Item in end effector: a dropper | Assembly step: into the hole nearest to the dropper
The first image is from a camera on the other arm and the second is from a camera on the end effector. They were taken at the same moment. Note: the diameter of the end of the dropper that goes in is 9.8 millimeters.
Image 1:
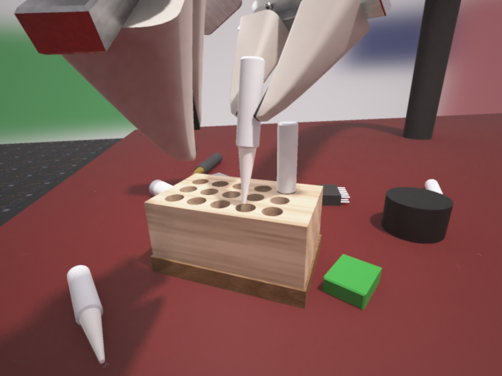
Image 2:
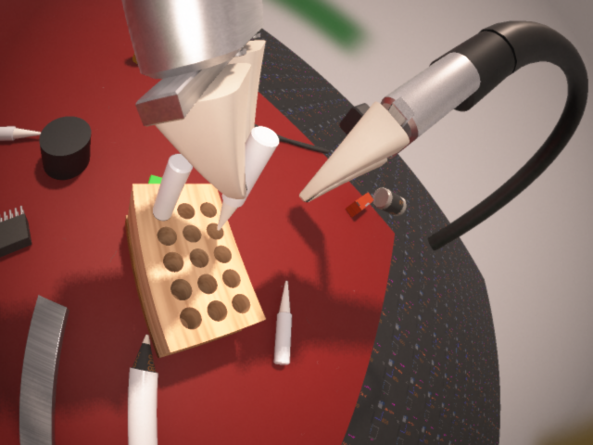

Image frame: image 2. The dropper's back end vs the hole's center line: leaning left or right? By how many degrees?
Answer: Left, 7°

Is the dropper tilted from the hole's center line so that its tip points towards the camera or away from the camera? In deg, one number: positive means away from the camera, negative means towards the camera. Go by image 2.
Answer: 4

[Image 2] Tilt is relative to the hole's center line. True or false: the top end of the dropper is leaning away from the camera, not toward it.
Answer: False
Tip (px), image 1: [244, 203]
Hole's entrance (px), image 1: [245, 207]
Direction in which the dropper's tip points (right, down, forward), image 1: [-0.07, 0.97, 0.25]
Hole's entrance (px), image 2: [215, 231]
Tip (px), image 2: [218, 229]
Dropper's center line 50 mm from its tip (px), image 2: [244, 175]
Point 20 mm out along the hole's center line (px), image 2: [227, 214]
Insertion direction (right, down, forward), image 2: [-0.60, 0.50, 0.63]
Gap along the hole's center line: 3.1 mm
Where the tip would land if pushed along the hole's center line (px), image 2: [216, 231]
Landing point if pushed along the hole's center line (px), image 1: [244, 208]

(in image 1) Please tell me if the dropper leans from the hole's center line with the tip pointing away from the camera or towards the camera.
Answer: Towards
